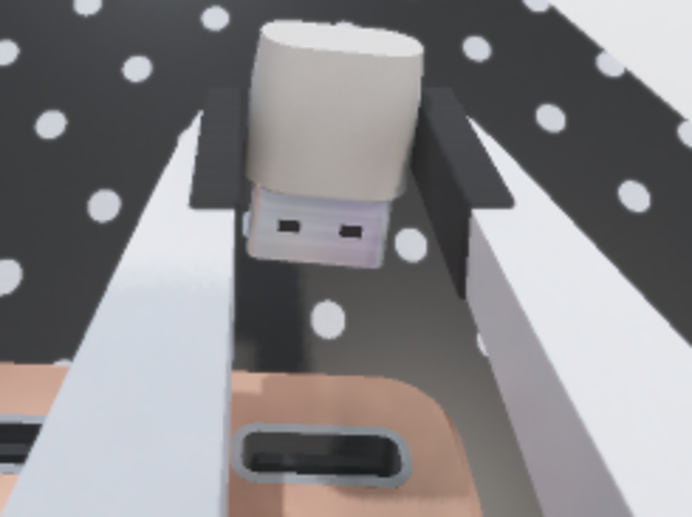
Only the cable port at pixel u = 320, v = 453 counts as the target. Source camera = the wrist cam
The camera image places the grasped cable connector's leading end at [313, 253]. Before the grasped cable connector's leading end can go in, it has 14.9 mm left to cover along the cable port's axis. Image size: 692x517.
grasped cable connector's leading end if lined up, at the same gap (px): [328, 337]
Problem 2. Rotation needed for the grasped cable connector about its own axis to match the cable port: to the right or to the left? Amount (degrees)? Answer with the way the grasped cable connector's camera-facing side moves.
1° left
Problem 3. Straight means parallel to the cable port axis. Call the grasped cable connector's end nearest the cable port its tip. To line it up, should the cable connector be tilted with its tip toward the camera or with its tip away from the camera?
Tilt it 2° with its tip away from the camera.
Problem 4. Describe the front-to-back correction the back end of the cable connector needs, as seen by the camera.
Leaning toward the camera
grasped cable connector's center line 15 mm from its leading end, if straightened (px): [320, 142]
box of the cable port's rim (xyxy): [240, 431, 400, 477]
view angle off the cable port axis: 44°
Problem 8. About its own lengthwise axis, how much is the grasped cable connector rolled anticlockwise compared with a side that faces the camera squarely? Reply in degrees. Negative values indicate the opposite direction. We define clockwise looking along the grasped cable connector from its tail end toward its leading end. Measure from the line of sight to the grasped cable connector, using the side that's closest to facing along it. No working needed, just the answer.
9
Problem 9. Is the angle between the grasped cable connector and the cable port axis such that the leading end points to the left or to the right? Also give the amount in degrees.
4° left
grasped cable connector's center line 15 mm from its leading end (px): [328, 141]
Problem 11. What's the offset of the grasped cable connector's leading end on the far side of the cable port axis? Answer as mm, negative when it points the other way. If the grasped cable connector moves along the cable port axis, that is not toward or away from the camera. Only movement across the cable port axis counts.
14.1
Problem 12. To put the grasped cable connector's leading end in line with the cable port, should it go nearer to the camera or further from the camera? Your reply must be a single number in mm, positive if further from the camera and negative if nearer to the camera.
-14.1
